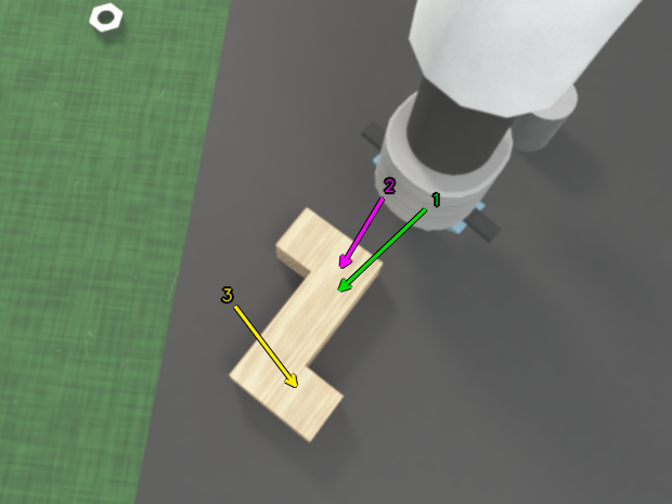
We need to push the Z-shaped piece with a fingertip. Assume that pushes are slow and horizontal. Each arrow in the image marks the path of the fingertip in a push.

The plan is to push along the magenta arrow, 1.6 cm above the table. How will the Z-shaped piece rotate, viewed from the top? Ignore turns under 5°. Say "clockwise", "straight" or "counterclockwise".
straight
